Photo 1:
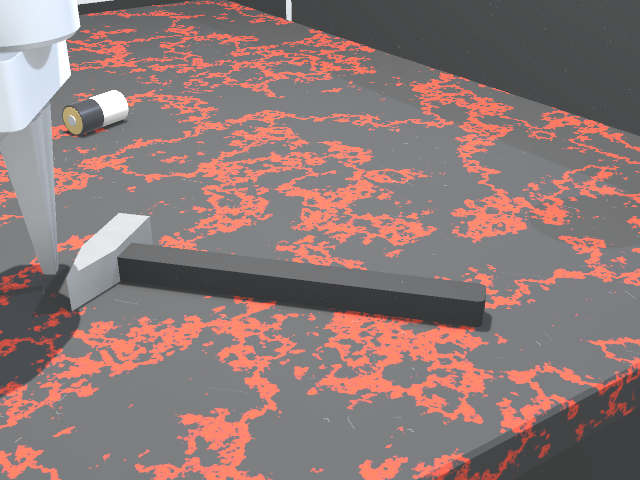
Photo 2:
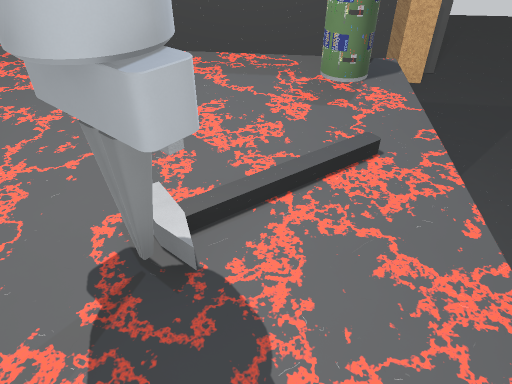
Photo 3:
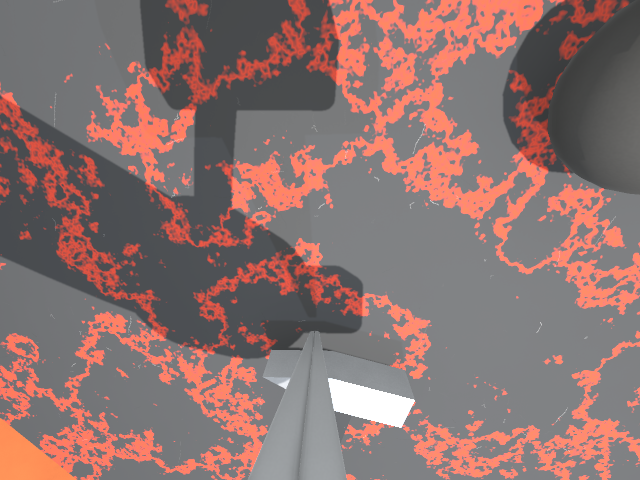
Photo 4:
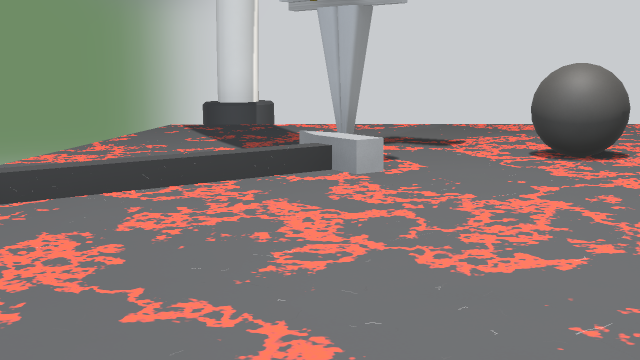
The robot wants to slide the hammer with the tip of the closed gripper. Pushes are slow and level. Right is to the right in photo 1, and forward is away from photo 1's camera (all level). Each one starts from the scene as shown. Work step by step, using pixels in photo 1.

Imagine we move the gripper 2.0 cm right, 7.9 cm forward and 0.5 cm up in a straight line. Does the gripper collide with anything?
Path of the gripper's tip: (50, 272) to (117, 204)
Height above the table: 0.9 cm to 1.4 cm
Nothing is in the way.
Answer: No

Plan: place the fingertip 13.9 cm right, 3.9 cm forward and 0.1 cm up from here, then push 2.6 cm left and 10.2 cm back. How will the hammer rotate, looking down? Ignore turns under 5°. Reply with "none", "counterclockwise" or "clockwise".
Center of mass: (136, 257)
Path: (302, 237) to (244, 333)
Looking along the push, its line passes 8.5 cm left of the center of mass.
Pushing on the left turns it clockwise.
Answer: clockwise

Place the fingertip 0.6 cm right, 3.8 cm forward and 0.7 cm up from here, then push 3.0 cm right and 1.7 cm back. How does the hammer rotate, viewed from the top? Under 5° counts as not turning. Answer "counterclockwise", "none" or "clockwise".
Center of mass: (136, 257)
Path: (77, 229) to (121, 242)
Looking along the push, its line passes 0.1 cm left of the center of mass.
That leaves almost no lever to turn it.
Answer: none

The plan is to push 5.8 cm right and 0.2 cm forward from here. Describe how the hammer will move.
Center of mass: (136, 257)
Path: (50, 272) to (155, 270)
Looking along the push, its line passes 1.4 cm right of the center of mass.
Pushing on the right turns it counterclockwise.
Answer: It slides, and turns counterclockwise by about 35° (seen from above).

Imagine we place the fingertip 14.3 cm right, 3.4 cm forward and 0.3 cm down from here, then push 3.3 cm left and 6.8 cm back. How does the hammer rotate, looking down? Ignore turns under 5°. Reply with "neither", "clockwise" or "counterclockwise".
Center of mass: (136, 257)
Path: (310, 247) to (245, 308)
Looking along the push, its line passes 8.0 cm left of the center of mass.
Pushing on the left turns it clockwise.
Answer: clockwise

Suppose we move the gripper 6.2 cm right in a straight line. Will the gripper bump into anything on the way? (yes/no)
Path of the gripper's tip: (50, 272) to (162, 271)
Height above the table: 0.9 cm to 0.9 cm
After 1.3 cm, a finger hits the hammer at (80, 251).
Answer: yes
